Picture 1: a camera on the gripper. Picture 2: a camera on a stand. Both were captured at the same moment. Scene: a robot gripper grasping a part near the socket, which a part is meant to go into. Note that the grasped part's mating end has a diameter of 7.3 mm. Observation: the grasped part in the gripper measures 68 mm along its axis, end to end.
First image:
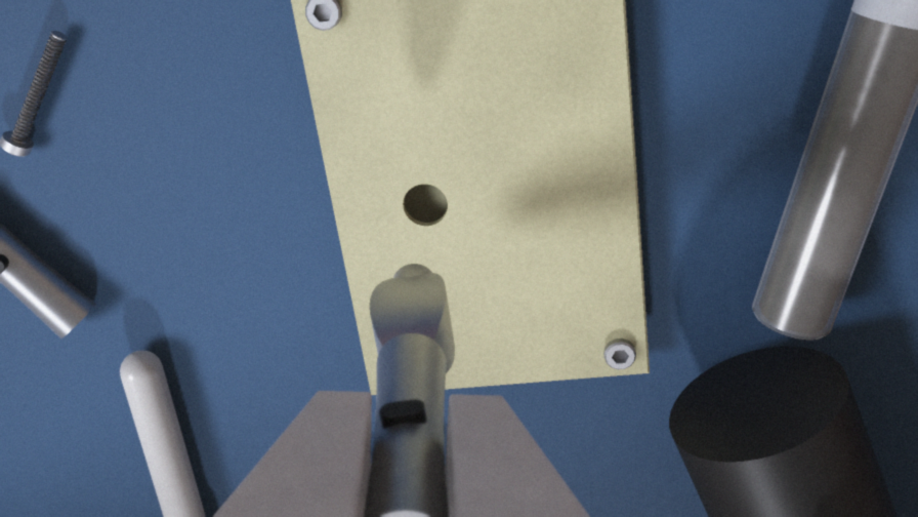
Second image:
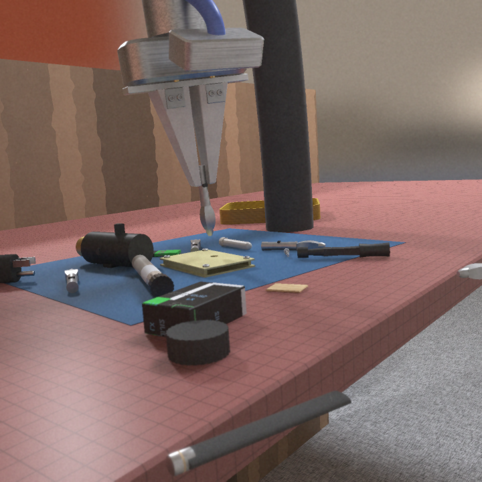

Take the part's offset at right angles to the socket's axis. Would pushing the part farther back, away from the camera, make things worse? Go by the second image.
Yes
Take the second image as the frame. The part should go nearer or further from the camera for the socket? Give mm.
Nearer, 4.2 mm.
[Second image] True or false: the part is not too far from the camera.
False
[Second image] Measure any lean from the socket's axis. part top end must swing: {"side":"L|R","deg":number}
{"side":"R","deg":5}
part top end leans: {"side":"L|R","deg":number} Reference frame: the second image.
{"side":"L","deg":5}
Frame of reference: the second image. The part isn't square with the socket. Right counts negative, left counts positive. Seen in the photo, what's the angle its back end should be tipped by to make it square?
-5°
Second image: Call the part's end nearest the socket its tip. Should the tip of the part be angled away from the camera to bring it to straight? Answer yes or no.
no
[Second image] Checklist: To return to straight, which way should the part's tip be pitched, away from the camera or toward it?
The tip should be pitched 4° toward the camera.
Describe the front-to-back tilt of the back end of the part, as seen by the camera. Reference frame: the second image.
Leaning toward the camera
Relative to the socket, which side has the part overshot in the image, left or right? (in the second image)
Left
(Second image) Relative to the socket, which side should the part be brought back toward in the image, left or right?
Right
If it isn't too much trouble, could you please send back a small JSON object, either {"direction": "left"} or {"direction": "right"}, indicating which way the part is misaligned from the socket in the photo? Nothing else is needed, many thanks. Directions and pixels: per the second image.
{"direction": "left"}
